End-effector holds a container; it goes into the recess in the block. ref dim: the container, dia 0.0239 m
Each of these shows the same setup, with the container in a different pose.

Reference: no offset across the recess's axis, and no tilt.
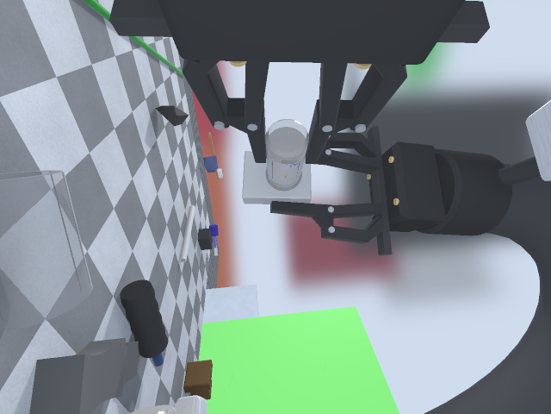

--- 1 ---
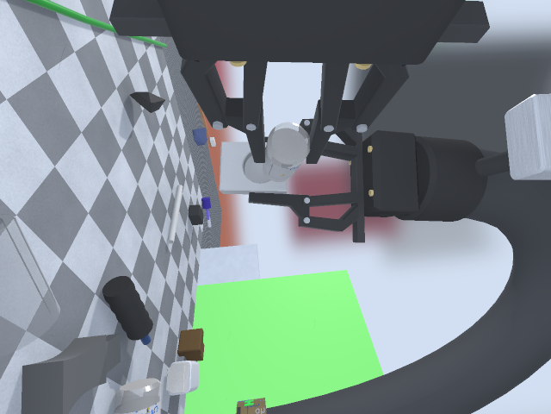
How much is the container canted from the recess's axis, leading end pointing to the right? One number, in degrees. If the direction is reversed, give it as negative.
-6
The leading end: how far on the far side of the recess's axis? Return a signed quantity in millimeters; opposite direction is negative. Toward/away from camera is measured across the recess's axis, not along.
-2
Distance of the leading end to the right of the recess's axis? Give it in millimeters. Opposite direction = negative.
13
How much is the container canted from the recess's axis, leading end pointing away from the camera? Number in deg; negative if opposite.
1
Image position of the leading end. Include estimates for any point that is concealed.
[278, 166]
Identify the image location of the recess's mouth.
[260, 165]

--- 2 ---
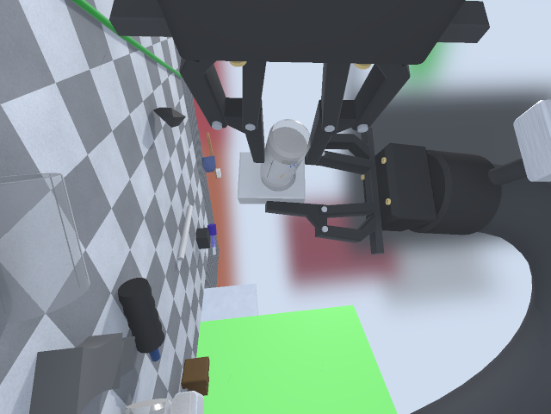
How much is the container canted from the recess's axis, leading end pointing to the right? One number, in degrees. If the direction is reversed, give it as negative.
-9
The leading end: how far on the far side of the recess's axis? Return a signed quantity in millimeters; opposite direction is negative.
-1
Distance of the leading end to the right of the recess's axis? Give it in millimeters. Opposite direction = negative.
-2
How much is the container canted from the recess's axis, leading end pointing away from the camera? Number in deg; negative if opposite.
0
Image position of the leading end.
[276, 172]
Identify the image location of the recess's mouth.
[278, 174]

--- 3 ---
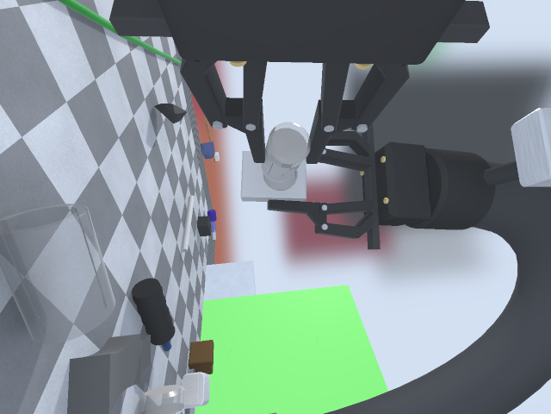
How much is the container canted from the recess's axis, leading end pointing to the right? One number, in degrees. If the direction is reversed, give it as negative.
-7
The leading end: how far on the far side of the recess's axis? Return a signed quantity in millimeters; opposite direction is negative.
2
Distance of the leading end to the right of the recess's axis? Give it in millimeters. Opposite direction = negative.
-3
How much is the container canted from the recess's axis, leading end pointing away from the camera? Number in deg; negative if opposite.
3
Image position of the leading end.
[277, 166]
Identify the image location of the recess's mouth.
[280, 173]

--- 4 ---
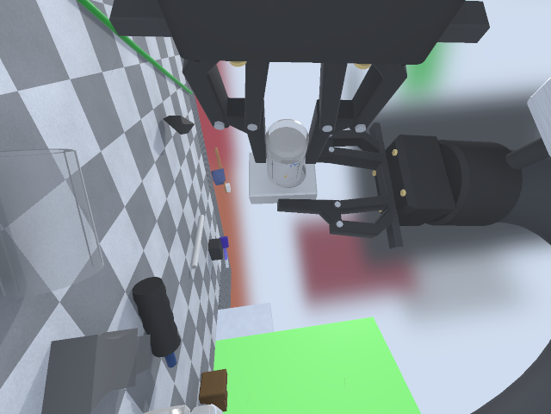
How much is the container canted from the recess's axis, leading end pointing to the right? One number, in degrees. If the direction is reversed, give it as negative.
-3
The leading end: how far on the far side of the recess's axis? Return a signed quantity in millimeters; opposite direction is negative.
-3
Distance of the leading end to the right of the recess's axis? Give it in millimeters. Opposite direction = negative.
-3
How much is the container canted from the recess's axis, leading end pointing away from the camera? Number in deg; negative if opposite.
4
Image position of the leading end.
[283, 172]
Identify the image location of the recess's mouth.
[288, 171]

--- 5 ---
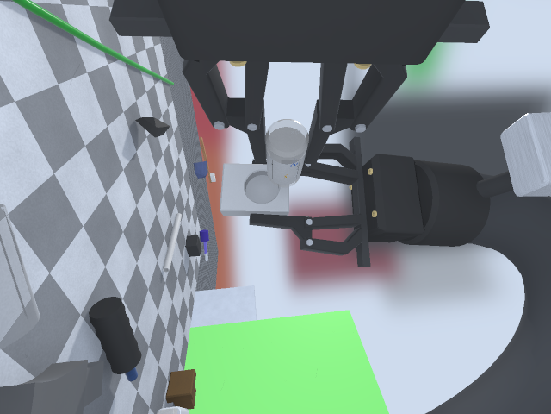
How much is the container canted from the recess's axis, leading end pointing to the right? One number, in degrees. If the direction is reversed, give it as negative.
0
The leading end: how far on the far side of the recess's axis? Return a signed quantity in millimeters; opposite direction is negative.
9
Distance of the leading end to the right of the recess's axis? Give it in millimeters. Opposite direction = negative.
16
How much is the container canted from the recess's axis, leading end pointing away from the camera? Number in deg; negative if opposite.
0
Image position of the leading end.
[283, 172]
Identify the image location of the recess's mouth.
[261, 186]

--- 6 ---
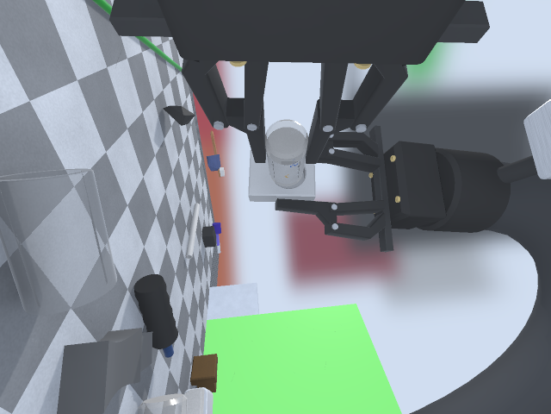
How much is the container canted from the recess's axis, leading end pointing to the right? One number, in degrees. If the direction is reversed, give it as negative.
2
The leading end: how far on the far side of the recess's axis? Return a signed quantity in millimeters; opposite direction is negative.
-3
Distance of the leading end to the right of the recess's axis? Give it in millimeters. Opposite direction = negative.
-2
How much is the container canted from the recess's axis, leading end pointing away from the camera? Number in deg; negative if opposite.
2
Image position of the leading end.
[286, 171]
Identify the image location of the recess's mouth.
[288, 172]

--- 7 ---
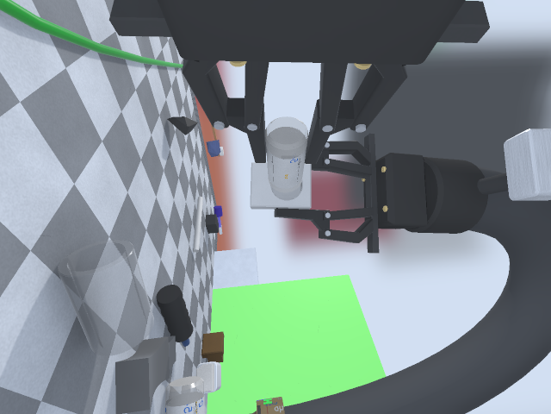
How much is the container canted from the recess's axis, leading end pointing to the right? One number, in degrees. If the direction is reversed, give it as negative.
2
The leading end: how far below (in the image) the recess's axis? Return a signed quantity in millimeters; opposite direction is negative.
2
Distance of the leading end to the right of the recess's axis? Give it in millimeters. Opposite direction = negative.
-3
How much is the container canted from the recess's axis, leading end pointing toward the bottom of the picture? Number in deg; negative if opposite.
19
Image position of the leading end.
[285, 179]
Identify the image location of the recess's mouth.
[286, 184]
